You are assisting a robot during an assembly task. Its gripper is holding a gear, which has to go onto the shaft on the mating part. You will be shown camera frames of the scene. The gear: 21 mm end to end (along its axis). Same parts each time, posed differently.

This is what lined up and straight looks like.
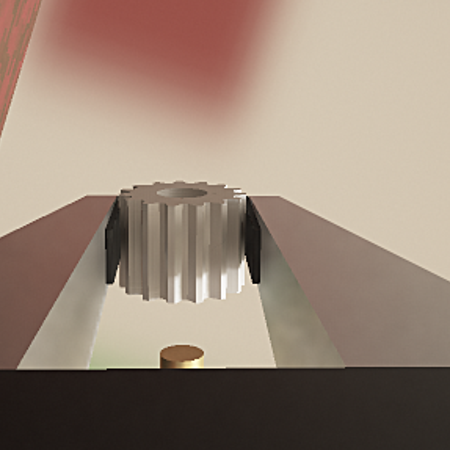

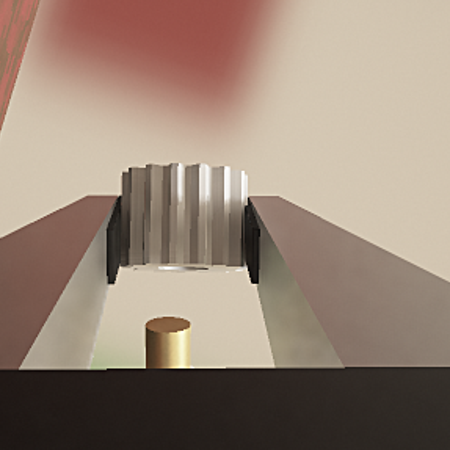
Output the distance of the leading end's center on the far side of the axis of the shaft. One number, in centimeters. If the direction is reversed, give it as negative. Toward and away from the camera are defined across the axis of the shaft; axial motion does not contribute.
+0.01
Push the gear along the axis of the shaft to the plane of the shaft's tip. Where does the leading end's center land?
(183, 324)

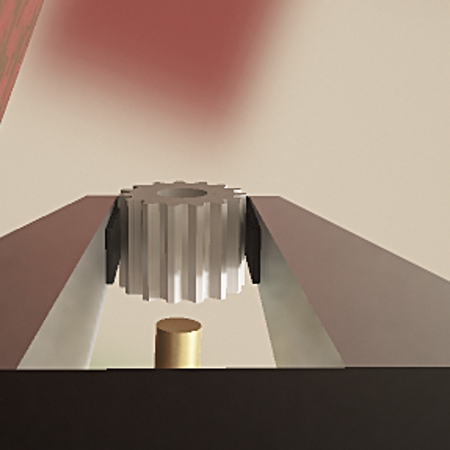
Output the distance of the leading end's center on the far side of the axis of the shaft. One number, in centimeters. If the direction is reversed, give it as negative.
+0.41
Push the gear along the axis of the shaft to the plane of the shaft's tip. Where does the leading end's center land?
(180, 318)

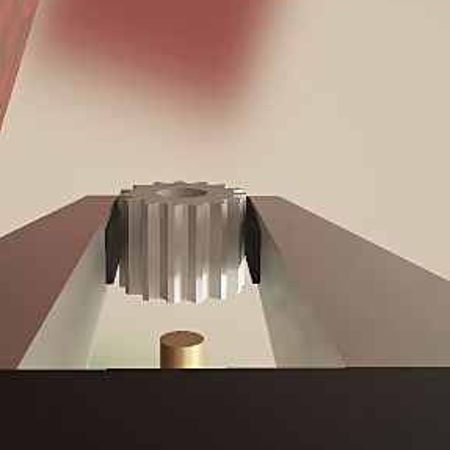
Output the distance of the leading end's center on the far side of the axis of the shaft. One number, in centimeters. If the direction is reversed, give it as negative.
0.00
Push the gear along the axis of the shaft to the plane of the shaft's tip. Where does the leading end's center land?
(181, 338)

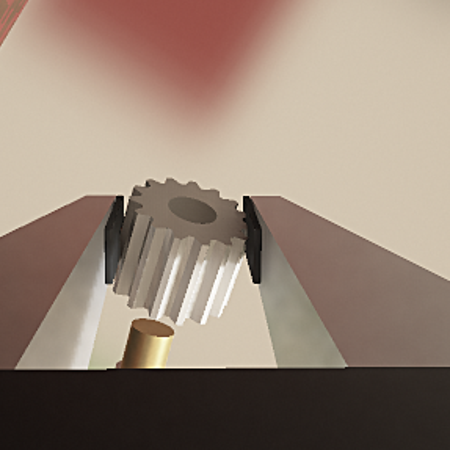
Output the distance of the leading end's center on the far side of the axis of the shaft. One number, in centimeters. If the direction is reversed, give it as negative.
+0.11
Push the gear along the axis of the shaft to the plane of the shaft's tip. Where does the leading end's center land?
(157, 327)

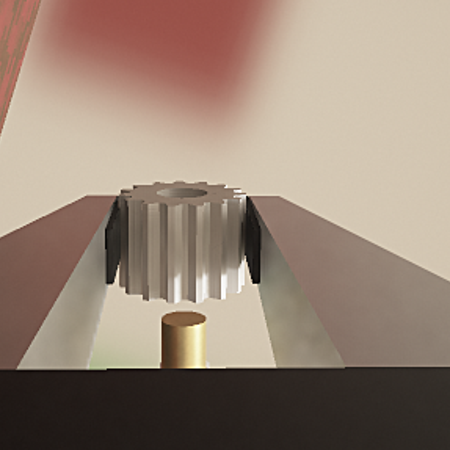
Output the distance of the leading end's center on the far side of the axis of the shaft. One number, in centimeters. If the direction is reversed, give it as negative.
+0.22
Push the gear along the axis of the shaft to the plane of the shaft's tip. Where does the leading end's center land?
(182, 315)

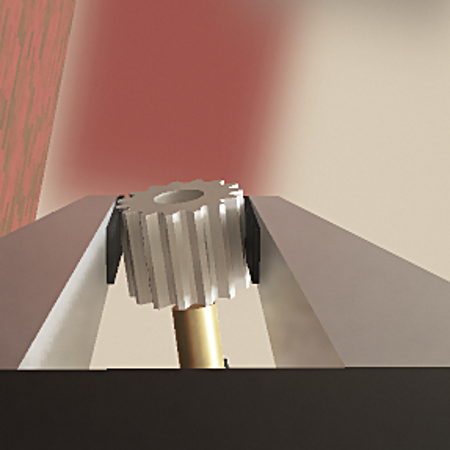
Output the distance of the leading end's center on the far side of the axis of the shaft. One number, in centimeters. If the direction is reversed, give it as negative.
+0.01
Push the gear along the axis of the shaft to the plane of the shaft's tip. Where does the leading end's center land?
(193, 305)

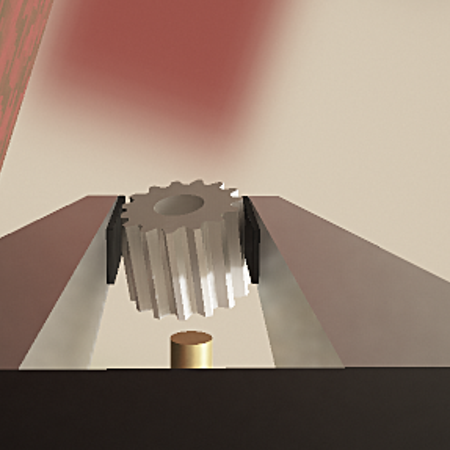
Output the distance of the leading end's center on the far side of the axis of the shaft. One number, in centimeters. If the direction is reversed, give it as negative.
-0.72
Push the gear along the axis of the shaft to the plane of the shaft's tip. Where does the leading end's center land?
(190, 347)
